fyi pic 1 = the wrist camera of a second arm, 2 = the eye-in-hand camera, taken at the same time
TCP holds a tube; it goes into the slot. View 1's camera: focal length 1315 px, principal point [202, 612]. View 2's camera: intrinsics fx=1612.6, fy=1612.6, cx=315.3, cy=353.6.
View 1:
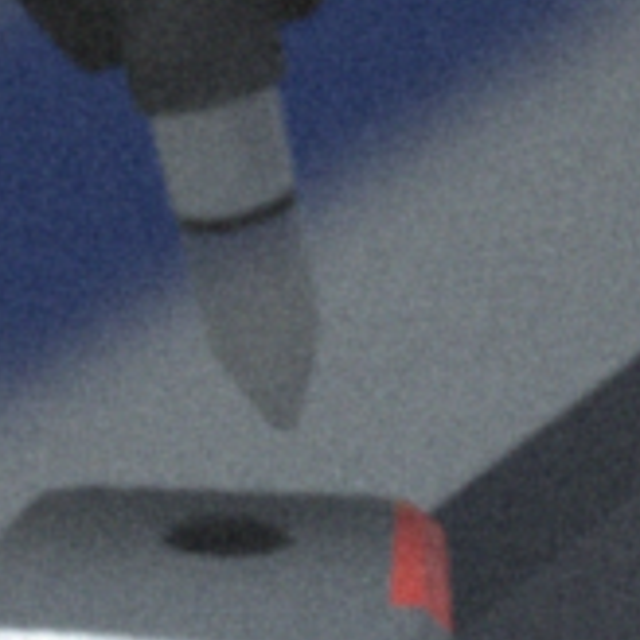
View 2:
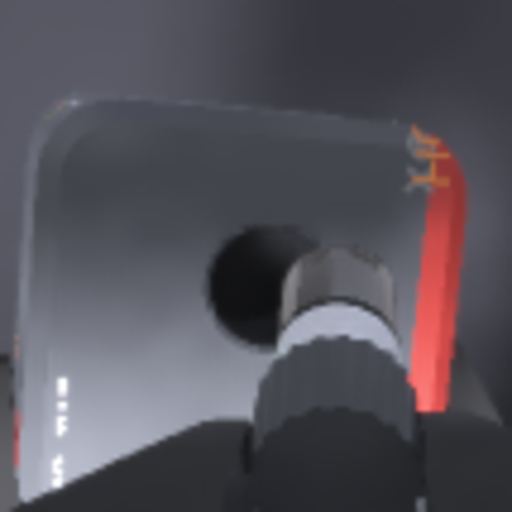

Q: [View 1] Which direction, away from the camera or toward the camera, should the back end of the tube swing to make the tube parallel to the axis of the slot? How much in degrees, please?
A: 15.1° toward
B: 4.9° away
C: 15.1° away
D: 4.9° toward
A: C
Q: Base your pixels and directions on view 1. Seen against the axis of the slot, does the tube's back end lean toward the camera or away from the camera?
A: Toward
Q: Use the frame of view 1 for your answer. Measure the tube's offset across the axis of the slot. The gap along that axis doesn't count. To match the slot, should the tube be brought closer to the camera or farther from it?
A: Closer
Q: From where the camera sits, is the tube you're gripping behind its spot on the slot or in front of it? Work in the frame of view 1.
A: Behind
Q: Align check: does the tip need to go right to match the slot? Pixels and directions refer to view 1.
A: No
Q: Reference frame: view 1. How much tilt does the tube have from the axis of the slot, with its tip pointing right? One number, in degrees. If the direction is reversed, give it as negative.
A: +12.2
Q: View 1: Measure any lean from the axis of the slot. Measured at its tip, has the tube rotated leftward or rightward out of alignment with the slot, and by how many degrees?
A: Rightward, 12.2°
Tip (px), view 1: [285, 425]
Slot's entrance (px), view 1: [229, 534]
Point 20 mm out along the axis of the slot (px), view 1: [229, 295]
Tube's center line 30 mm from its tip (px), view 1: [204, 62]
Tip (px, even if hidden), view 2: [339, 260]
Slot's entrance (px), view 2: [271, 287]
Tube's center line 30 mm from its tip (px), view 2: [336, 421]
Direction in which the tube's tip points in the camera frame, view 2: [0.02, -0.42, 0.91]
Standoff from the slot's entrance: 8.7 mm
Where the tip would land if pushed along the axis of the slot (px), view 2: [320, 249]
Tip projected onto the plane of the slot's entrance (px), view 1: [283, 523]
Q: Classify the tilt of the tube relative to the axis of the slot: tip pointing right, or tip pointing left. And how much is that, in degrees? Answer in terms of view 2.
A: Right, 11.9°
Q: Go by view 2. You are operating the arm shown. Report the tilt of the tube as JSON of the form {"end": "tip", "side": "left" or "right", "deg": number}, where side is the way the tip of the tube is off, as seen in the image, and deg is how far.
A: {"end": "tip", "side": "right", "deg": 11.9}
